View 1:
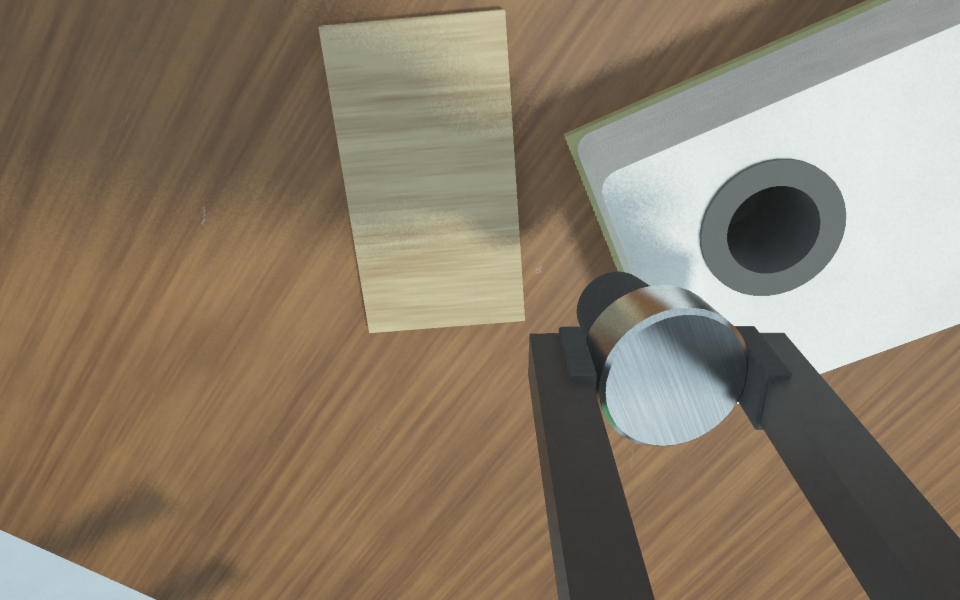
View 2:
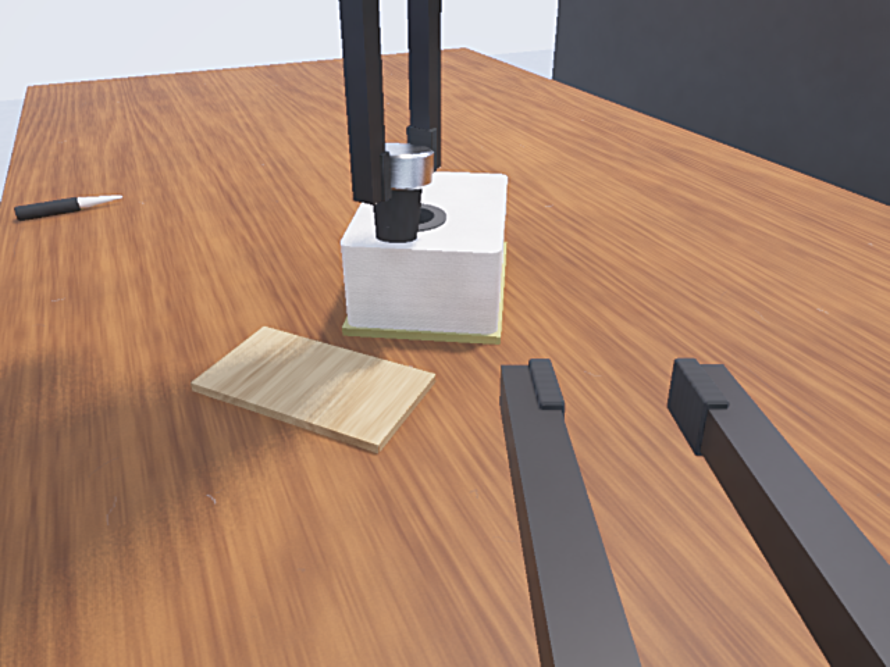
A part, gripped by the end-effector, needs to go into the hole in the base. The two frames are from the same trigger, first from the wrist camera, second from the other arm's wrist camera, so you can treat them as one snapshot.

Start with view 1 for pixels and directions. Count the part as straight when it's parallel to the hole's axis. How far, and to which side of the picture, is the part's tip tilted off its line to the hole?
8.2° to the left
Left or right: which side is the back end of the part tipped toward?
Right
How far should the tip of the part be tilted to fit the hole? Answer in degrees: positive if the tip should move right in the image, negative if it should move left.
+8.2°
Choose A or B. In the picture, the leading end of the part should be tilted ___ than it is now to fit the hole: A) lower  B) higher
B
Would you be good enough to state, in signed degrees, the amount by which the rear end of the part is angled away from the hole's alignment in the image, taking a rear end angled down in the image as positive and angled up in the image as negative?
-2.4°
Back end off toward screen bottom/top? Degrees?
Toward screen top, 2.4°
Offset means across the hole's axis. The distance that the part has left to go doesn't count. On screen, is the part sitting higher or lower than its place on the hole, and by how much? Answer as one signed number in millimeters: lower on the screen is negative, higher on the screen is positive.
-16.5 mm
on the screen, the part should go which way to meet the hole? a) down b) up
b
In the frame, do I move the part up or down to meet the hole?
up
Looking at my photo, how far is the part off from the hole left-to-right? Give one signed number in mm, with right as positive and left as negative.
-38.4 mm
